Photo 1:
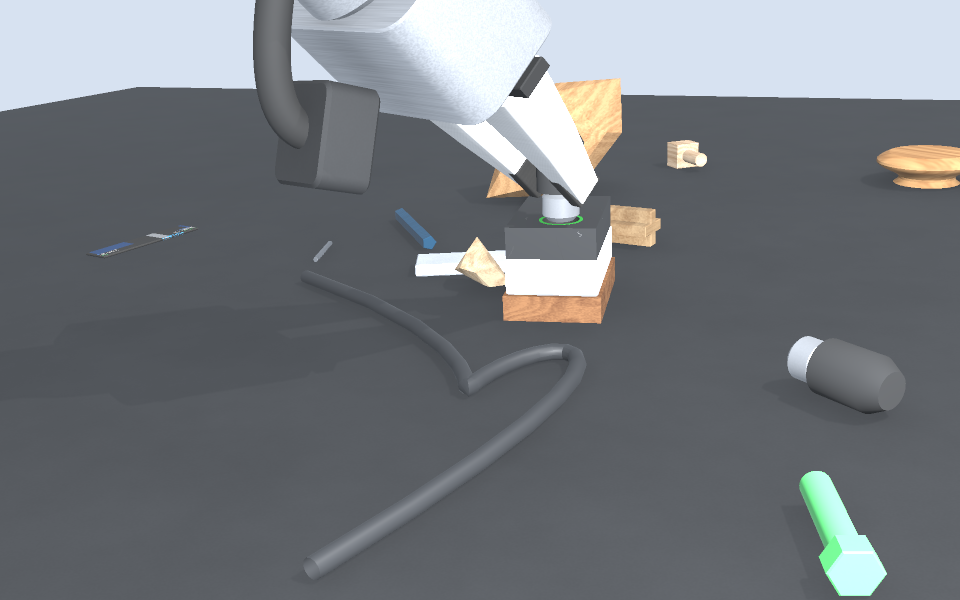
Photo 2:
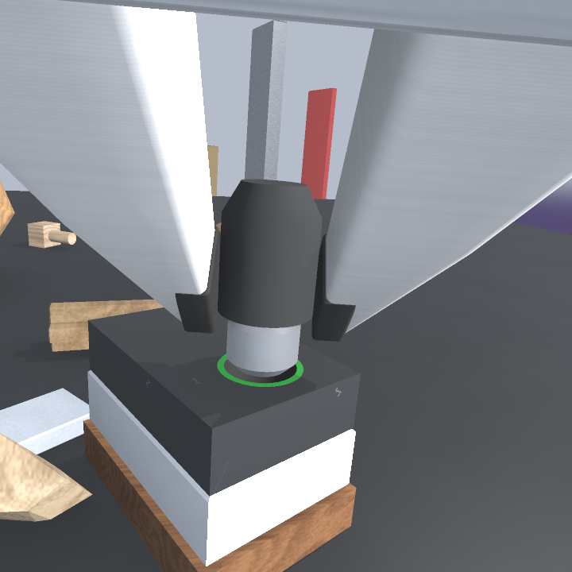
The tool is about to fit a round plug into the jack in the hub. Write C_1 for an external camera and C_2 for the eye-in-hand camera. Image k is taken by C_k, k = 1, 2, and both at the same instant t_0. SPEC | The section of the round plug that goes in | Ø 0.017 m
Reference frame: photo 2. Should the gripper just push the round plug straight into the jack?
Yes. It's lined up and straight, so push it straight in.
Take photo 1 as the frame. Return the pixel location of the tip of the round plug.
(561, 219)
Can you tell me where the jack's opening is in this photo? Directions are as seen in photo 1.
(560, 219)
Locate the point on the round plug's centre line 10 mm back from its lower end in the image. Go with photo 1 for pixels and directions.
(560, 198)
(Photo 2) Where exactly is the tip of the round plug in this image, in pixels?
(261, 365)
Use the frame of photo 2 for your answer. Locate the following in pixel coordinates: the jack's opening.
(260, 365)
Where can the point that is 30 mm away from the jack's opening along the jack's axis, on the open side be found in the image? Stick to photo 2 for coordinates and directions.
(269, 243)
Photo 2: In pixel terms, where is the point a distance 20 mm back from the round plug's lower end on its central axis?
(267, 285)
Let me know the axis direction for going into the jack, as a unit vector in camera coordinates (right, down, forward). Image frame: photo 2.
[-0.08, 0.96, 0.28]
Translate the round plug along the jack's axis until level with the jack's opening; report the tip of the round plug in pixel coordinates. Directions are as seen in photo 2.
(261, 366)
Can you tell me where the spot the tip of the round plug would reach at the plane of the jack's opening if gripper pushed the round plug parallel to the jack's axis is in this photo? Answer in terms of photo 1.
(561, 219)
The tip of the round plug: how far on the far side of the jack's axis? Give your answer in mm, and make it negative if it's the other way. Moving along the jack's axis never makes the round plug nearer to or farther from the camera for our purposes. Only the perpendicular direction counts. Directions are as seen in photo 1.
-0.2
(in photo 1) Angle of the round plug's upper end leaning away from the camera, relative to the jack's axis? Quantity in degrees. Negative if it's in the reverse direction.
0
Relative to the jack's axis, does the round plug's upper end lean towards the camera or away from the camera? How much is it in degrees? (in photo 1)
0 deg
